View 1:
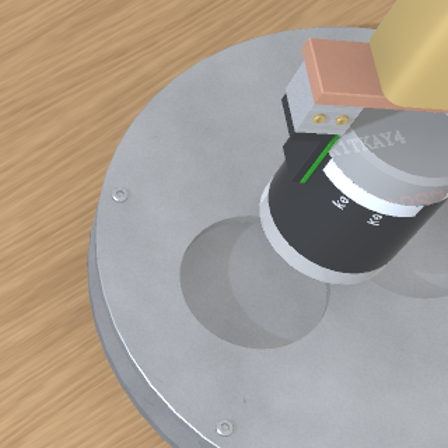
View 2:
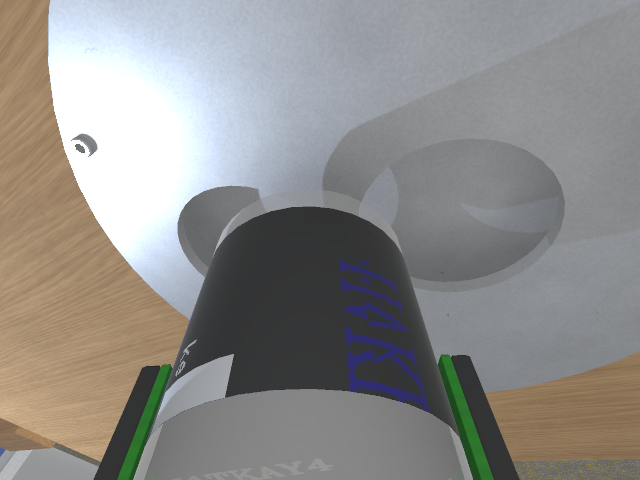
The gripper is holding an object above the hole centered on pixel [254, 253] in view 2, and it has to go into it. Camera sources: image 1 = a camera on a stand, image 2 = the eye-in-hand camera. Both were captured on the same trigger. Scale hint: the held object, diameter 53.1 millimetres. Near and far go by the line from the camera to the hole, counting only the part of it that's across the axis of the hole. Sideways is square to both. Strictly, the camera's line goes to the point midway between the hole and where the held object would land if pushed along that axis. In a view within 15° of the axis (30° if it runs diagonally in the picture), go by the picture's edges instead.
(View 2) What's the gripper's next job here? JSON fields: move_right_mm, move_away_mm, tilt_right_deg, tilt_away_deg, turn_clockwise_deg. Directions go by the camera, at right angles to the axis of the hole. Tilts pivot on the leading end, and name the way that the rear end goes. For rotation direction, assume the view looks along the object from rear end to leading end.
{"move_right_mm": -18.0, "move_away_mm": 21.0, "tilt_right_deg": -8, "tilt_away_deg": 7, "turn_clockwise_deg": 0}
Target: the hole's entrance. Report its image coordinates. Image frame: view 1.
(254, 281)
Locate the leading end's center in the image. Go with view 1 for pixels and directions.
(324, 227)
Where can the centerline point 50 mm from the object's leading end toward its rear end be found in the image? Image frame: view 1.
(390, 146)
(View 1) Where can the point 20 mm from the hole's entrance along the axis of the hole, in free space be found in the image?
(267, 256)
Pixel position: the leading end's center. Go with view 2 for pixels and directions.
(309, 265)
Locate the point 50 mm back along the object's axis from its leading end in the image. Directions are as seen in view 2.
(306, 452)
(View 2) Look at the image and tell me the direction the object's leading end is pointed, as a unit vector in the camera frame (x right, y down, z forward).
[-0.01, -0.61, 0.79]
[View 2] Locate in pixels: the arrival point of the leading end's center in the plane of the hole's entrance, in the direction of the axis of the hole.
(318, 230)
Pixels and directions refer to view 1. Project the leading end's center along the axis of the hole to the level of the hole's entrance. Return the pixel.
(312, 247)
